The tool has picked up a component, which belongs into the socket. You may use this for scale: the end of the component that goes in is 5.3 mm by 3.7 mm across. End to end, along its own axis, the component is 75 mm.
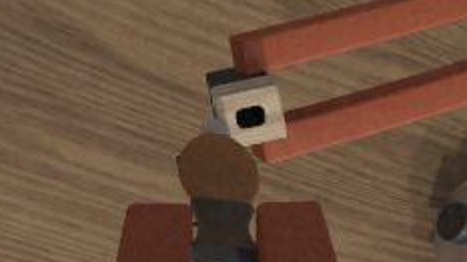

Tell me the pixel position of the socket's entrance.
(250, 117)

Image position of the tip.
(215, 127)

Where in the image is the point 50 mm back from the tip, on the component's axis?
(220, 199)

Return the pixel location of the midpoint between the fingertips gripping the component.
(224, 241)

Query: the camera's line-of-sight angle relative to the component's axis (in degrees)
13 degrees

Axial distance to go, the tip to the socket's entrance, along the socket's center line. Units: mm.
Hard to tell from nearly end-on: probably 0 to 8 mm. A look from the side would settle it.

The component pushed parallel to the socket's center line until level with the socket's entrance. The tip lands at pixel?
(214, 126)

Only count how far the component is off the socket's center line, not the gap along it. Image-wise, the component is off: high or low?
Low

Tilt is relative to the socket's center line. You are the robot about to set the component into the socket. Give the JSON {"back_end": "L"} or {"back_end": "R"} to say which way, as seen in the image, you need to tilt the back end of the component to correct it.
{"back_end": "R"}

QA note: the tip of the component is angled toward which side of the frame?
Right

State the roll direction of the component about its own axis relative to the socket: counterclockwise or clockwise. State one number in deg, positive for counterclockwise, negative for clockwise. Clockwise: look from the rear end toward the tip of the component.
-19

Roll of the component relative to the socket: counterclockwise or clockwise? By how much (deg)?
Clockwise, 19 degrees
